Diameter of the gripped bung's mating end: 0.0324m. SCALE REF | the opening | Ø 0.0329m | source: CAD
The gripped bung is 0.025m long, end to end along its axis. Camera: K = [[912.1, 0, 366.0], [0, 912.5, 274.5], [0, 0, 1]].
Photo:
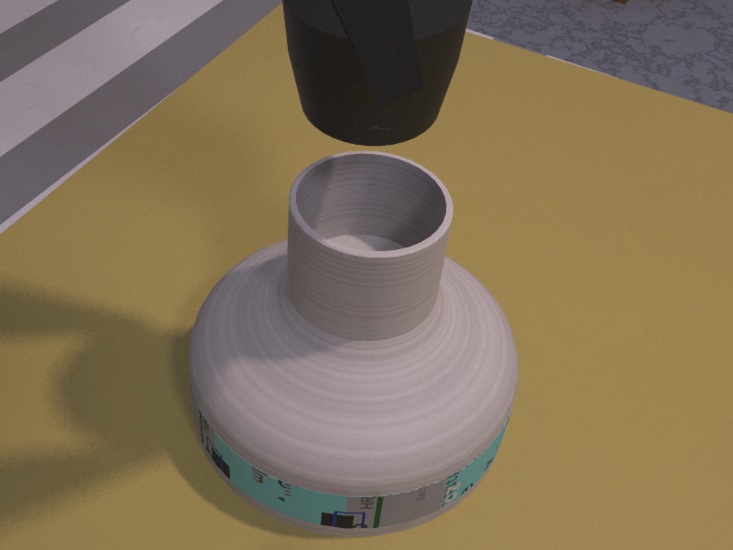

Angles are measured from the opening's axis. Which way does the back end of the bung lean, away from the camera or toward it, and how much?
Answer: Toward the camera, 4 degrees.
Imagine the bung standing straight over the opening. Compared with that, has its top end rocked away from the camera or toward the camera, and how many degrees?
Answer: Toward the camera, 4 degrees.
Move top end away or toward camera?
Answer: away
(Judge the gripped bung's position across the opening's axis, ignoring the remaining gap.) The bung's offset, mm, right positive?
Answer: -2.3 mm
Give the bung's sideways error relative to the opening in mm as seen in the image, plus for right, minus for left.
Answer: -2.3 mm
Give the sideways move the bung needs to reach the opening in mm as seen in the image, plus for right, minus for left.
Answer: +2.3 mm
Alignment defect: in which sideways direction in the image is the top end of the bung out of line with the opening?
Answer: Left
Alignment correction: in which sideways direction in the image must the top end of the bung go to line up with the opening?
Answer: Right
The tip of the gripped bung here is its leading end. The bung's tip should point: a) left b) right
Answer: a
